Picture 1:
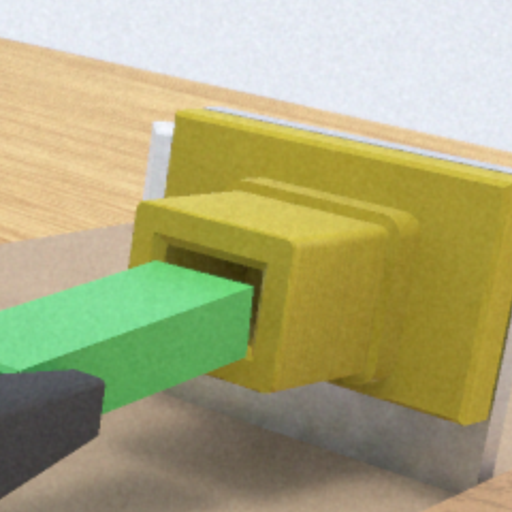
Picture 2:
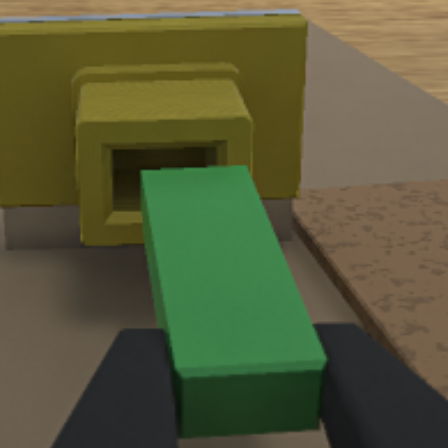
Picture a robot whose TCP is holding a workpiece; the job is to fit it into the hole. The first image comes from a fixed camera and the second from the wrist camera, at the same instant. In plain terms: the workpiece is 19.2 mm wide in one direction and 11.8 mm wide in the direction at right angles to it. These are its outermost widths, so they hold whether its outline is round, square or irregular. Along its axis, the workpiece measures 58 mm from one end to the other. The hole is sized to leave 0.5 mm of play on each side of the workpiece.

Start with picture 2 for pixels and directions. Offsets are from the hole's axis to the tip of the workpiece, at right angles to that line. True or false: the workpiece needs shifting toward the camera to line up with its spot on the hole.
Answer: True
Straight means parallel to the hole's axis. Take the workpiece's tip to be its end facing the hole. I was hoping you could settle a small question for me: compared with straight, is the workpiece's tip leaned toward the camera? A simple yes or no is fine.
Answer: Yes
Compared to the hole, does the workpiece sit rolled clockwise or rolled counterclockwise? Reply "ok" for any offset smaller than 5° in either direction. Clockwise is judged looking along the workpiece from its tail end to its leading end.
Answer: ok
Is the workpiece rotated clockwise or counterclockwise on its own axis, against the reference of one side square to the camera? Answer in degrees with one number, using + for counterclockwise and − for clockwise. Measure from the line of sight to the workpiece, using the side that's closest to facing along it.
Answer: -14.2
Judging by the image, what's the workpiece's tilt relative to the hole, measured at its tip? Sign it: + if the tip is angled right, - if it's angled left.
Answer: -1.8°
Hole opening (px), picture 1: (202, 295)
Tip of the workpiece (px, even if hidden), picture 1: (203, 307)
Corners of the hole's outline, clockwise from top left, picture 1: (160, 244), (257, 271), (245, 348), (150, 318)
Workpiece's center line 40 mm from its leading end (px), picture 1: (45, 364)
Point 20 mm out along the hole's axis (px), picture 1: (125, 307)
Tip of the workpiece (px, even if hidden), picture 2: (192, 194)
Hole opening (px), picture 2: (165, 182)
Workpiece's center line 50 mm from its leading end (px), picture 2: (239, 364)
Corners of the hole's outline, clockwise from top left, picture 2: (110, 152), (218, 149), (217, 212), (113, 215)
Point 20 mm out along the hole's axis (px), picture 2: (170, 225)
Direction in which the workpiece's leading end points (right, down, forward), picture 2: [-0.06, -0.46, 0.88]
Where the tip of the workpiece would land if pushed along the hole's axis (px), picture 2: (190, 182)
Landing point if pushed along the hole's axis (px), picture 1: (225, 303)
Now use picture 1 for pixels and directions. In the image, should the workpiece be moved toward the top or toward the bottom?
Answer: Top
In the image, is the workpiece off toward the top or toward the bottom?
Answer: Bottom
